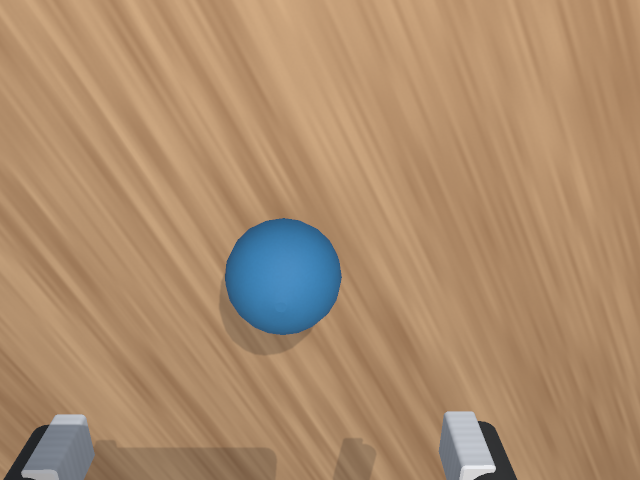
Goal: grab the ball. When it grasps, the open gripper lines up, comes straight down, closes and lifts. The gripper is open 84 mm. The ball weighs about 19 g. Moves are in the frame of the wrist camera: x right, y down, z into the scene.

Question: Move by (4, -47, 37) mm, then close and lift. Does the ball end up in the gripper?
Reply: No

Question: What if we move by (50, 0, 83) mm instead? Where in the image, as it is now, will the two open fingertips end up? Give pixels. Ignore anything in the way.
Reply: (308, 357) and (518, 356)

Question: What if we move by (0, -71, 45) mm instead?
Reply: (151, 165) and (409, 165)

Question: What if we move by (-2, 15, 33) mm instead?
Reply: (131, 444) and (408, 441)

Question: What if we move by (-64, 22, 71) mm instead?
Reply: (0, 423) and (226, 421)

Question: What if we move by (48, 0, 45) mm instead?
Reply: (299, 384) and (556, 382)
